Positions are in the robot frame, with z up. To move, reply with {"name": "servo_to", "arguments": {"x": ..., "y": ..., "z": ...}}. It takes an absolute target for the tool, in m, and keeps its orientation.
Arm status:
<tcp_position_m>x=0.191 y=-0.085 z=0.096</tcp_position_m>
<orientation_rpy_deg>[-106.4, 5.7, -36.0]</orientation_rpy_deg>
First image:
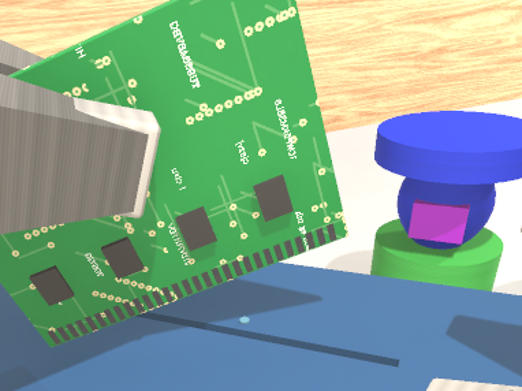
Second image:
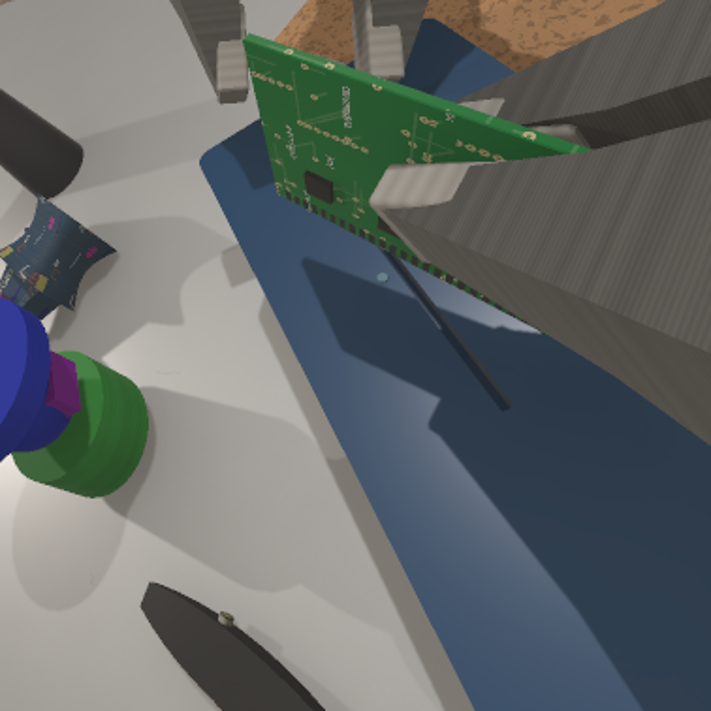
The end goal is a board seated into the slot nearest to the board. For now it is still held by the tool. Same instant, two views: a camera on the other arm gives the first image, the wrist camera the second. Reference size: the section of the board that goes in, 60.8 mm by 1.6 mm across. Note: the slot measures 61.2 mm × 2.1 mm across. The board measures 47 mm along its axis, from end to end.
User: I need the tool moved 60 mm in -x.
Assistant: {"name": "servo_to", "arguments": {"x": 0.131, "y": -0.085, "z": 0.096}}
